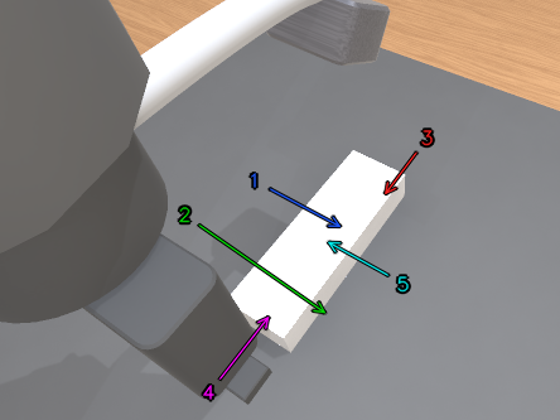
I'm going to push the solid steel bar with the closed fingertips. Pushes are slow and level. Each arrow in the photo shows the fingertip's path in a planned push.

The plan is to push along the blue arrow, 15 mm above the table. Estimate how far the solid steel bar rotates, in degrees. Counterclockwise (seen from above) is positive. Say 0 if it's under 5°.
-21
